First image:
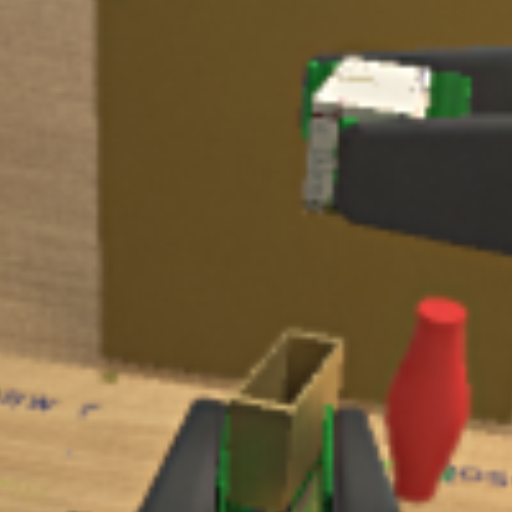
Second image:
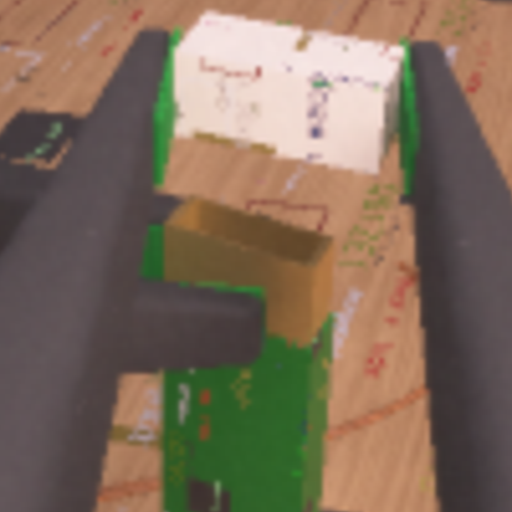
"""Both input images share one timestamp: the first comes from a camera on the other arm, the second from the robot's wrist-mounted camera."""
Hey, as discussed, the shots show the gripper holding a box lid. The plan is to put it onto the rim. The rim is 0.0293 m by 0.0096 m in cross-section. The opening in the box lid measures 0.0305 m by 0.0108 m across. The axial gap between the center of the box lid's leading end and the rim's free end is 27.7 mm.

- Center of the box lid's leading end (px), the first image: (365, 187)
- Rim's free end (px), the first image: (290, 367)
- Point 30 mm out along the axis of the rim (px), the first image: (306, 180)
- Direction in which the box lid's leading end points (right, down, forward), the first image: [-0.12, 0.89, 0.45]
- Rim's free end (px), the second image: (250, 230)
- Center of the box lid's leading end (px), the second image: (288, 133)
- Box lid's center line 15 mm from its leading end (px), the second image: (292, 53)
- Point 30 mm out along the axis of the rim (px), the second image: (254, 87)
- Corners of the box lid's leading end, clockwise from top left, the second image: (205, 93), (397, 130), (378, 176), (174, 136)
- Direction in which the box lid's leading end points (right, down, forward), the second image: [-0.09, 0.88, 0.47]
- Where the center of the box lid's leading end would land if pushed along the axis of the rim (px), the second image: (281, 267)
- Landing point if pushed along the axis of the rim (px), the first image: (347, 354)
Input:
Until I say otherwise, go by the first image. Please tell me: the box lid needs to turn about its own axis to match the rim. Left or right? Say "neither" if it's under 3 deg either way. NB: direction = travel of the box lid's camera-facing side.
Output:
Left
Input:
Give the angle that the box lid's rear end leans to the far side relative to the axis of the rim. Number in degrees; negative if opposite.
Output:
0
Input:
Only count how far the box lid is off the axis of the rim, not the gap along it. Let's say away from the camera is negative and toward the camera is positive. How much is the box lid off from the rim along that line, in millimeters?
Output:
-7.4 mm
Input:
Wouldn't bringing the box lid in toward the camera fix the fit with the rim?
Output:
Yes
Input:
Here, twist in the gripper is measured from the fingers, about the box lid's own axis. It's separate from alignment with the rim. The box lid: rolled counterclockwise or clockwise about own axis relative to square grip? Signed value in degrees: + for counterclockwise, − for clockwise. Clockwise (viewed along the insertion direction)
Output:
-16
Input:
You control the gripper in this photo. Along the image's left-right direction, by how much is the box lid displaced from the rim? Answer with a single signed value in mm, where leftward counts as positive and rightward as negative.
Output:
-8.8 mm
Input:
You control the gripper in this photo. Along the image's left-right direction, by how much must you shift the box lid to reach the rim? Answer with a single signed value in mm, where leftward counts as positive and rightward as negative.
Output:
+8.8 mm
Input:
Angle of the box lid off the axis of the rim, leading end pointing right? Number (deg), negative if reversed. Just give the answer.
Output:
0
